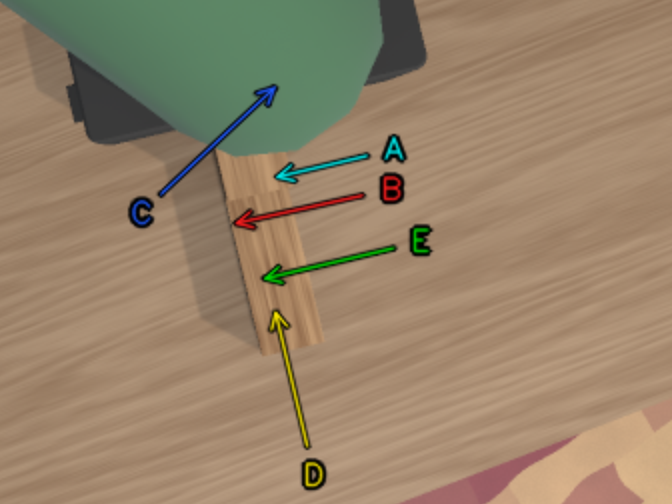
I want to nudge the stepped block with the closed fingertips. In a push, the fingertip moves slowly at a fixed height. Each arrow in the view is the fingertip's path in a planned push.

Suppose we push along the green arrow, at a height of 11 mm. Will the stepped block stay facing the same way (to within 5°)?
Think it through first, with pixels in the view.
The push goes from (393, 248) to (265, 278).
In the view, it goes mostly left.
The center of mass is at (260, 207).
The push's line passes below the center of mass.
Pushing left, below the center of mass, turns it clockwise.
Answer: No.
